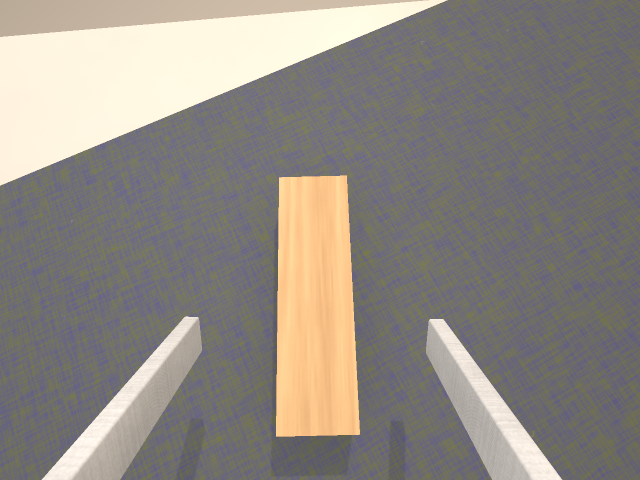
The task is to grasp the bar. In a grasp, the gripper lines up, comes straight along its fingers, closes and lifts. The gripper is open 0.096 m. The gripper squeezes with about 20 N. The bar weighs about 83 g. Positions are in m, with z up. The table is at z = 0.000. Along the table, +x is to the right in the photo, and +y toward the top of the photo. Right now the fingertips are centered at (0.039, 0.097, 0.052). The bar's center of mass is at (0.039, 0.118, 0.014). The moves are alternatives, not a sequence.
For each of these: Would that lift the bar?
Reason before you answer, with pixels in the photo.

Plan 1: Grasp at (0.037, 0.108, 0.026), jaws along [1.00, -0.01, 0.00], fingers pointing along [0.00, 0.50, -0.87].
Open fingertips: (218, 310) and (406, 312)
Their height above the table: 0.026 m
Way in: clear.
The fingers overlap it by 0.007 m from their tips.
Width at the pads: 0.038 m
Once gripped, the pads press on it head-on.
Weight: about 83 g
Center of mass: (315, 294)
The pads can hold that.
Answer: Yes.

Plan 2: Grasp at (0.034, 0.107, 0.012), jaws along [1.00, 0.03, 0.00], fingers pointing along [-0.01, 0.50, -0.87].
Open fingertips: (219, 318) and (393, 313)
Their height above the table: 0.012 m
Way in: clear.
The fingers overlap it by 0.023 m from their tips.
Width at the pads: 0.038 m
Once gripped, the pads press on it head-on.
Weight: about 83 g
Center of mass: (315, 294)
The pads can hold that.
Answer: Yes.
